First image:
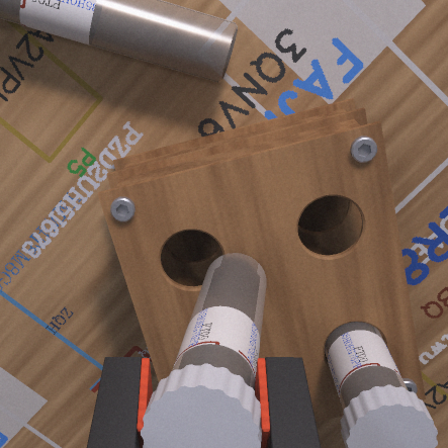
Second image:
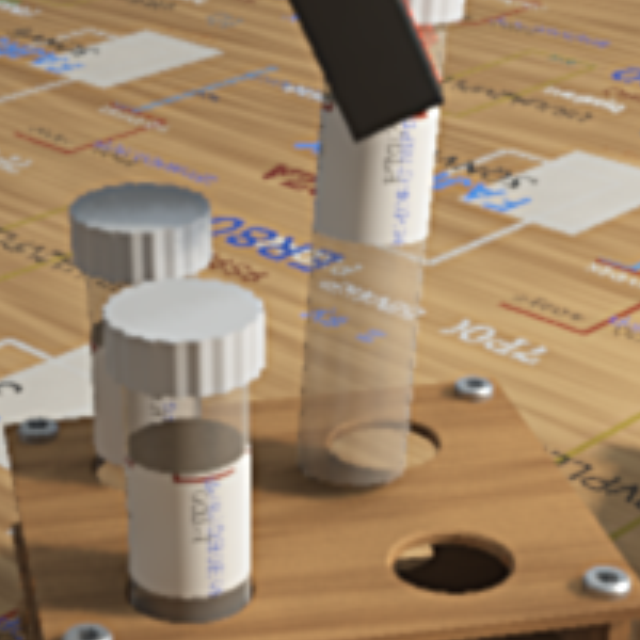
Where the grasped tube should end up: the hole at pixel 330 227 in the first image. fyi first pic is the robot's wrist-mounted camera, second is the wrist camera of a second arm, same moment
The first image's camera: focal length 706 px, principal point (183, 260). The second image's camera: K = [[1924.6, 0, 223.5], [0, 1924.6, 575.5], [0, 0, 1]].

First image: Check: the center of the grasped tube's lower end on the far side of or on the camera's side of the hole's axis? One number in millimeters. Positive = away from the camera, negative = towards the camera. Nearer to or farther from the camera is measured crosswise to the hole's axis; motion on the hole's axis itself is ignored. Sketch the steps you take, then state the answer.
The first image: tip at (236, 280), hole at (330, 227)
The second image: tip at (349, 470), hole at (451, 561)
Let g be the gap along the axis, d the offset away from the first image's camera, and s the offset to the right in the first image
s ≈ -28.5 mm
In the first image it looks 1.8 mm out along the axis: 0.38 g + 0.91 d + 0.18 s = 1.8
In the second image it looks 13.4 mm out along the axis: 0.86 g - 0.18 d - 0.48 s = 13.4
Solving: g = 1.2 mm, d = 7.1 mm
Final answer: 7.1
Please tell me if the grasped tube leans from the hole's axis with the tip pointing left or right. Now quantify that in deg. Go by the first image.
6° right
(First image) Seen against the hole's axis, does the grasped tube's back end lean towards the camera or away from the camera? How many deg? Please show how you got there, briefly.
Tip at (236, 280)
50 mm back along its center line: (216, 364)
If it were straight, that would be at (246, 377)
The difference has a component of 18.2 px towards the camera
At about 4.14 px/mm, that's 18.2 / 4.14 = 4.4 mm
Its back end leans asin(4.4 / 50) = 5° that way, so its tip points away from the camera
Final answer: 5° towards
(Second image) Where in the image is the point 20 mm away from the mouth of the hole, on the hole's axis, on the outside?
(458, 438)
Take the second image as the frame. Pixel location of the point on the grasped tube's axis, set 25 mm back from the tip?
(362, 316)
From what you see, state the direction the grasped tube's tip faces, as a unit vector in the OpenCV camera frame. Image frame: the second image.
[-0.05, 0.91, 0.41]
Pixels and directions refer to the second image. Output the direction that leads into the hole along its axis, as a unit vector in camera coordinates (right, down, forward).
[0.01, 0.85, 0.52]
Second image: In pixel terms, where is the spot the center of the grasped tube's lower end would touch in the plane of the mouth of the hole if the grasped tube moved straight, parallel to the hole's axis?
(349, 476)
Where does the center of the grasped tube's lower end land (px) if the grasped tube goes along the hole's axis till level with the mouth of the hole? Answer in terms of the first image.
(235, 278)
